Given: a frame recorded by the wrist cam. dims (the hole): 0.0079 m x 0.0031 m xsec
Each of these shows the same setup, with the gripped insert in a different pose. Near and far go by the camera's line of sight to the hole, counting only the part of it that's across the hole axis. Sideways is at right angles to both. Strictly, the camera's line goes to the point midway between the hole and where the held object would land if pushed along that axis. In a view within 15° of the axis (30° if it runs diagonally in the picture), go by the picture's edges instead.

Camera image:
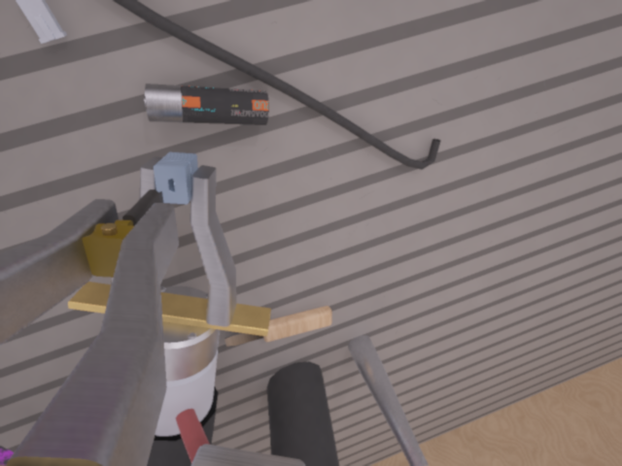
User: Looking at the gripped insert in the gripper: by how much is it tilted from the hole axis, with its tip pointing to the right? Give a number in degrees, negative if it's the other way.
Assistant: 0
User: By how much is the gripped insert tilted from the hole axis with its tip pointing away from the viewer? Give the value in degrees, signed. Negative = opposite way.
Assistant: 0
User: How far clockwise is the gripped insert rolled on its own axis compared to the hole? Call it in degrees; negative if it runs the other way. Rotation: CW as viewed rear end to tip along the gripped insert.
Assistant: 0
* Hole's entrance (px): x=171, y=185
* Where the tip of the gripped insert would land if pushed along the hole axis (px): x=171, y=185

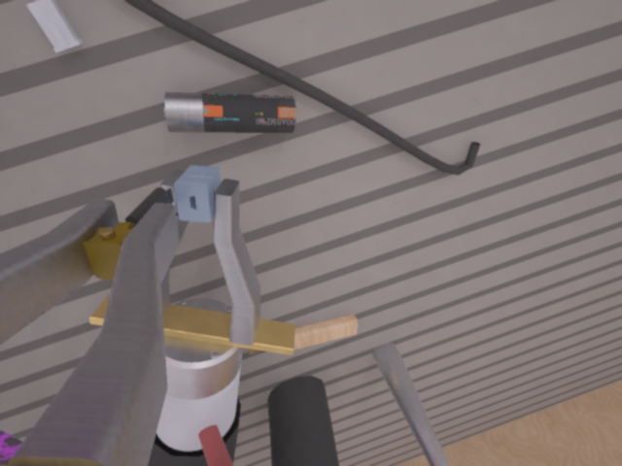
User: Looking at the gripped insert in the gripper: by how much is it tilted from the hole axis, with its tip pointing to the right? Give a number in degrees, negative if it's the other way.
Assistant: 1
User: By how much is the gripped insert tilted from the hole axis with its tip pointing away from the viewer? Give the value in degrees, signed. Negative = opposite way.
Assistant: -4
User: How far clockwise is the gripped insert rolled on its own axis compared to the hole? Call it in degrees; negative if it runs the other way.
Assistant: -4
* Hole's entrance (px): x=192, y=203
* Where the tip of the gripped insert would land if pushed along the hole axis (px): x=170, y=194

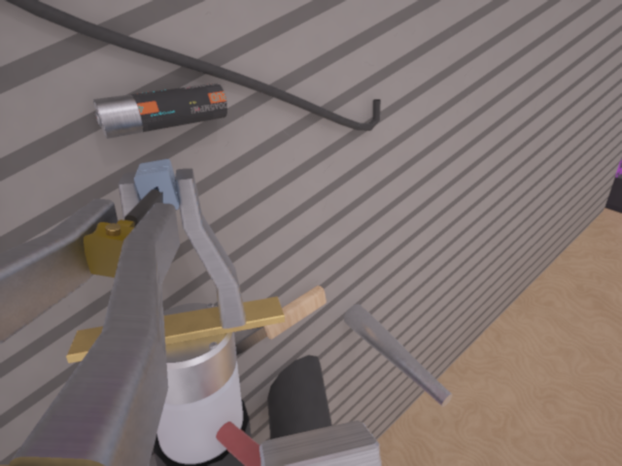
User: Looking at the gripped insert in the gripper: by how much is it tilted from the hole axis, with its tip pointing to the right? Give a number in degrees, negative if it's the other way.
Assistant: 15
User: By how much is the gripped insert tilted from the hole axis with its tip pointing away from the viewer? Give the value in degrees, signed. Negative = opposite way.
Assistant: -8
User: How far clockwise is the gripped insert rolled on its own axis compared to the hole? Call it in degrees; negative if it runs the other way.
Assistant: 18
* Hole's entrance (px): x=157, y=194
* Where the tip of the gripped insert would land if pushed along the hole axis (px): x=161, y=193
